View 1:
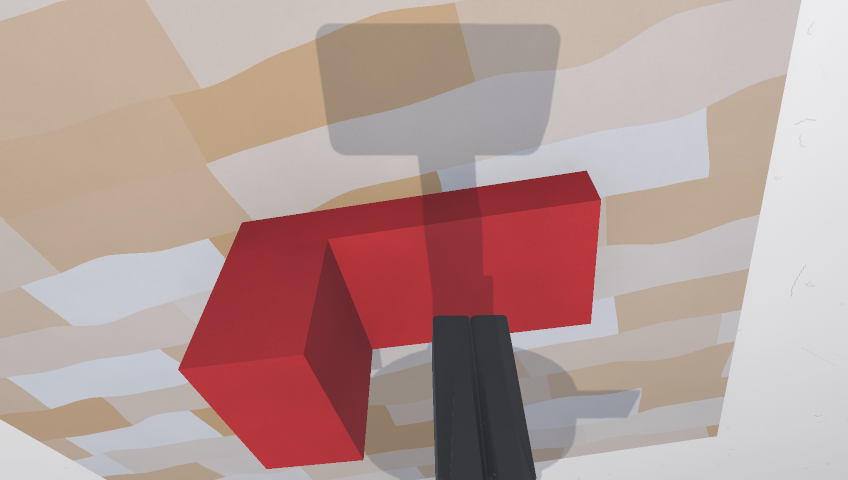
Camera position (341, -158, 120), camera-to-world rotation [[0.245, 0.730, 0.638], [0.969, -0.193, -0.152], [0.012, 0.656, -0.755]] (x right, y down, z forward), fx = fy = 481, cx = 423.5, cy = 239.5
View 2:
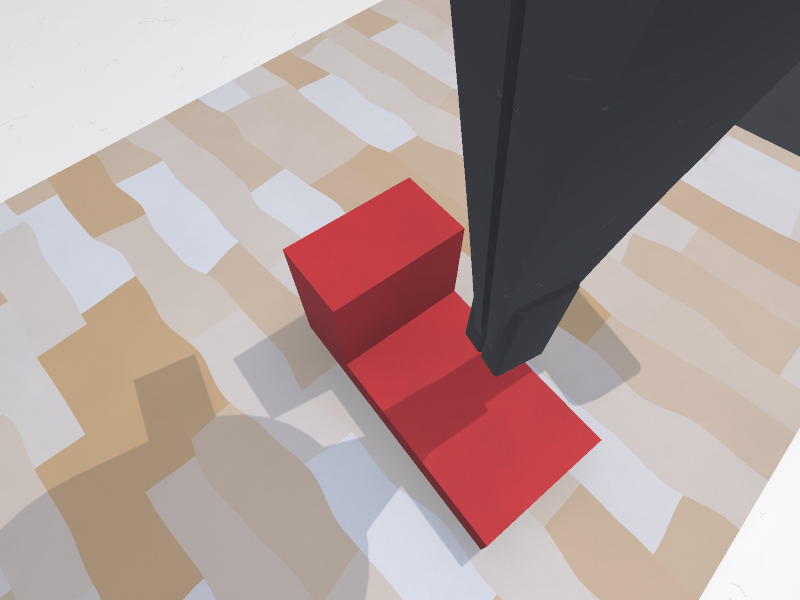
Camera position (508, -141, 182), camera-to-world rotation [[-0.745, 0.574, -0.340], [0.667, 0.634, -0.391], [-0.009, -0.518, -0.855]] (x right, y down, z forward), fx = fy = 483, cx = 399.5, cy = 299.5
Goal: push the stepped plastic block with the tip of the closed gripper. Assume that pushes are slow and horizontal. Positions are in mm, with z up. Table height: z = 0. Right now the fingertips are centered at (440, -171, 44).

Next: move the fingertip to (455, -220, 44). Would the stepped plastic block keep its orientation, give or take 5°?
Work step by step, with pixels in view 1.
The push goes from (467, 337) to (312, 397).
In view 1, it goes mostly left.
The center of mass is at (371, 308). Projected to the push's height, it's at (364, 377).
The push's line passes through the center of mass.
Pushing left, through the center of mass, slides it with almost no turn.
Answer: Yes.

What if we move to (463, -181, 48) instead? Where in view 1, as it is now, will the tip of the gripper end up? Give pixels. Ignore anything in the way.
(447, 406)

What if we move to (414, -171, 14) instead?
(441, 190)

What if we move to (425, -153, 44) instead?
(533, 285)

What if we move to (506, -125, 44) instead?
(641, 436)

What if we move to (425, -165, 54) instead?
(483, 330)

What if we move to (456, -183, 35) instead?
(434, 353)
